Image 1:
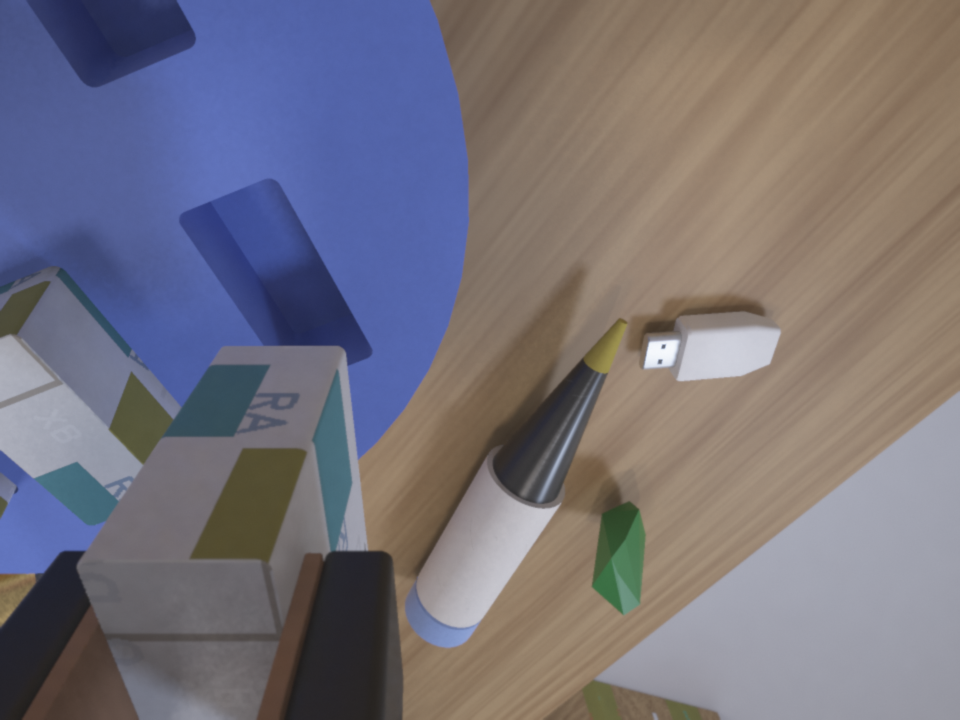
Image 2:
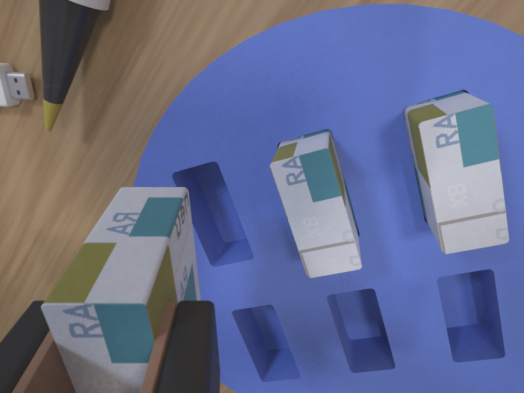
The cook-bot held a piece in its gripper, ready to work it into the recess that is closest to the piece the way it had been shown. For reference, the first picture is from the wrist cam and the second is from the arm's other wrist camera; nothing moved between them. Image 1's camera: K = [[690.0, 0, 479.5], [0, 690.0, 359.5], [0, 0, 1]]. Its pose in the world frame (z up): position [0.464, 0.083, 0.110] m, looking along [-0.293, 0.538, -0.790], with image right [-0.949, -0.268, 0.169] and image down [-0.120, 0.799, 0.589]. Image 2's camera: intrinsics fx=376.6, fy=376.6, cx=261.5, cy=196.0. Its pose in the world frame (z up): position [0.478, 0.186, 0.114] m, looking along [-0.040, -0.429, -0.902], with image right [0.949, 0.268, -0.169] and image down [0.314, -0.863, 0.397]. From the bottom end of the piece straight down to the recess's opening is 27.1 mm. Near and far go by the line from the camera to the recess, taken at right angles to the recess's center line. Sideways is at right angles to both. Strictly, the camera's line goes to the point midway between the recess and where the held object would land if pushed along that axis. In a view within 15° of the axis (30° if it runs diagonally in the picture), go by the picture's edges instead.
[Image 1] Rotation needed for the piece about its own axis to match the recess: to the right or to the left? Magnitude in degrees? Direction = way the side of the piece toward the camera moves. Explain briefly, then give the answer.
Across its leading end, its midline runs from (243, 460) to (358, 460)
Matched to the recess, that would run from (249, 475) to (353, 445)
So it's rolled about 19° to the right
=> 19° left
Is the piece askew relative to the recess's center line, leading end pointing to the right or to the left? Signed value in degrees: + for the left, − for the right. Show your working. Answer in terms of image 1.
Leading end at (300, 460)
20 mm back along its center line: (248, 606)
If it were straight, that would be at (292, 620)
The difference has a component of 45.0 px to the left
At about 11.94 px/mm, that's 45.0 / 11.94 = 3.8 mm
Its tail end leans asin(3.8 / 20) = 11° that way, so its leading end points to the right
=> -11
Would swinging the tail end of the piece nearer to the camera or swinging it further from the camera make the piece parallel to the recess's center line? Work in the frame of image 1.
Further
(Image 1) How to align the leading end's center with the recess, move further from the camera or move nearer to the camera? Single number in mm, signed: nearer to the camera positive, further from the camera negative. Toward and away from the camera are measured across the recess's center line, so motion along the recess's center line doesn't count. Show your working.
Image 1: leading end at (300, 460), recess at (284, 292)
Image 2: leading end at (163, 250), recess at (214, 217)
Let g be the gap along the axis, d the offset away from image 1's camera, and s the offset to the right in image 1
s ≈ 3.5 mm
In image 1 it looks 18.3 mm out along the axis: 0.51 g + 0.86 d - 0.03 s = 18.3
In image 2 it looks 10.9 mm out along the axis: 0.53 g - 0.8 d + 0.28 s = 10.9
Solving: g = 26.9 mm, d = 5.4 mm
=> 5.4
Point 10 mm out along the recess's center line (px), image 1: (279, 332)
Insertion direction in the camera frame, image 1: [-0.17, -0.59, 0.79]
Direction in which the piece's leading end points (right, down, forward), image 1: [0.00, -0.50, 0.86]
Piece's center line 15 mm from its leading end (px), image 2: (143, 305)
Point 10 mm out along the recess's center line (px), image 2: (202, 235)
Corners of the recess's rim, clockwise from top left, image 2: (170, 173), (216, 160), (255, 258), (211, 267)
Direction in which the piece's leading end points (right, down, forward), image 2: [0.00, -0.50, 0.86]
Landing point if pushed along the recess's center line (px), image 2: (204, 197)
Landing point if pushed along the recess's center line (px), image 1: (307, 326)
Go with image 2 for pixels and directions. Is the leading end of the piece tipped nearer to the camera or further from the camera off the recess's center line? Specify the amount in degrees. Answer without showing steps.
0°
